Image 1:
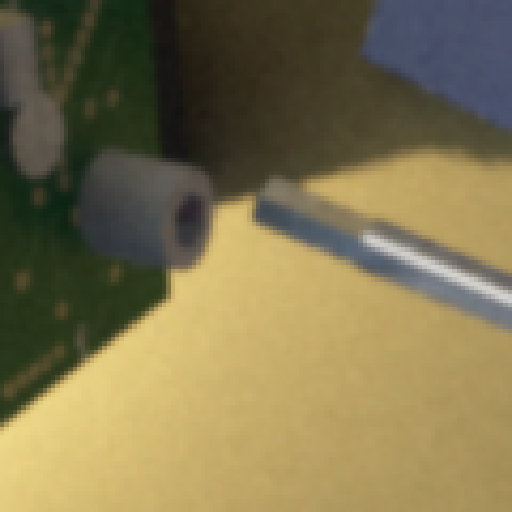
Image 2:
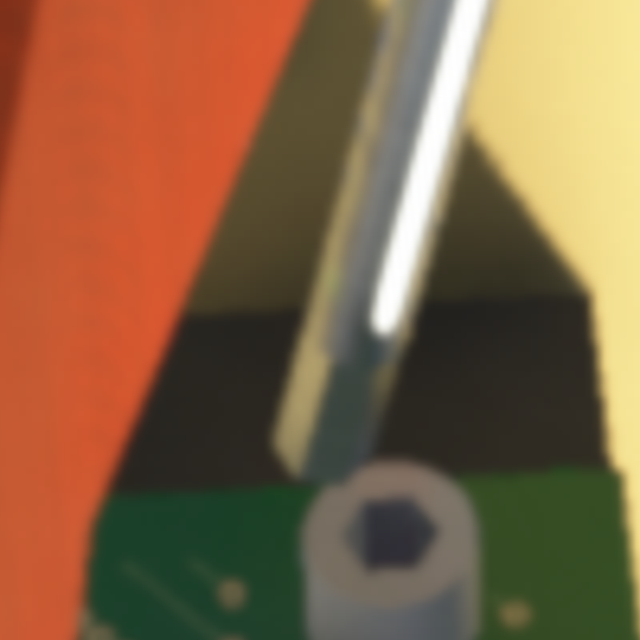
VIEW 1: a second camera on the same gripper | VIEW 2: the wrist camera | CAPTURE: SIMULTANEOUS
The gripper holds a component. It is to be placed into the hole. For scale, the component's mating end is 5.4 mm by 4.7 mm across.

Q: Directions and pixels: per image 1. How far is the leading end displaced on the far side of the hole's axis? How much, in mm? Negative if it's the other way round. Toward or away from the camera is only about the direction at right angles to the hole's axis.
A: -2
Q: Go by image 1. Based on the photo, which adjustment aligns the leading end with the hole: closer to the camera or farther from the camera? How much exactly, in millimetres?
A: farther, 2 mm
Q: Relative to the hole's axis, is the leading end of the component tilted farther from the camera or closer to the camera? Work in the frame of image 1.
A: closer
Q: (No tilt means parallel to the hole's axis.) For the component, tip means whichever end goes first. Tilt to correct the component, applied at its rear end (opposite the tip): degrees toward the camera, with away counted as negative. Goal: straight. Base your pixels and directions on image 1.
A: 5°
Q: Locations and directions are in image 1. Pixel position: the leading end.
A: [263, 200]
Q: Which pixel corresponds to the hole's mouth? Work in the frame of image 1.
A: [189, 220]
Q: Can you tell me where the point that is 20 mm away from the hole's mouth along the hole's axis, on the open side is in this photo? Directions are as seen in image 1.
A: [402, 268]
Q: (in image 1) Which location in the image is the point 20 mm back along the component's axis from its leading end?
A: [470, 287]
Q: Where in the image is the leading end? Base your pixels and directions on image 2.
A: [321, 453]
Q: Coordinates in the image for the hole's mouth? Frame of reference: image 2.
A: [390, 533]
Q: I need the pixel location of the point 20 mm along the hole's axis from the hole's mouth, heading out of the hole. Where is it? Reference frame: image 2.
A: [384, 287]
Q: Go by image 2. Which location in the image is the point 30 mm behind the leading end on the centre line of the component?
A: [428, 62]
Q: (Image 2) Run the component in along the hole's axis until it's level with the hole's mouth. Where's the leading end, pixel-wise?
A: [325, 536]
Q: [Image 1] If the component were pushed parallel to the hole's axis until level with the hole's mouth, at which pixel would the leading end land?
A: [187, 182]
